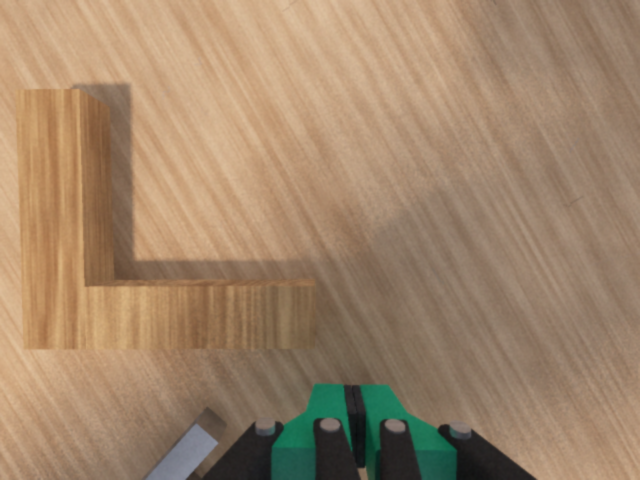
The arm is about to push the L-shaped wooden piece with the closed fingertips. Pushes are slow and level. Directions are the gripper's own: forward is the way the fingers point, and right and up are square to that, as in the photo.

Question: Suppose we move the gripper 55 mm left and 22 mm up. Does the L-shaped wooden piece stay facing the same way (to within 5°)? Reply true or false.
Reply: true

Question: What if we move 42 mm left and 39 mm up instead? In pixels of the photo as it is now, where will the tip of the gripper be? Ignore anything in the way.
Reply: (219, 283)
